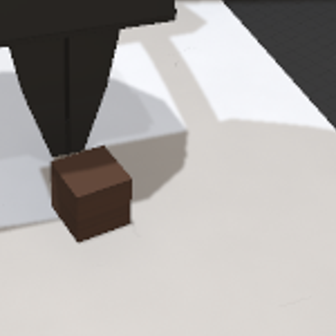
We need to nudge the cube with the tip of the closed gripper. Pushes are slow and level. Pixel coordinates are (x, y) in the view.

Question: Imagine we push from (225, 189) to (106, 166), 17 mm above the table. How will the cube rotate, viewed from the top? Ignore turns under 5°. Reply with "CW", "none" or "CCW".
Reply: CCW
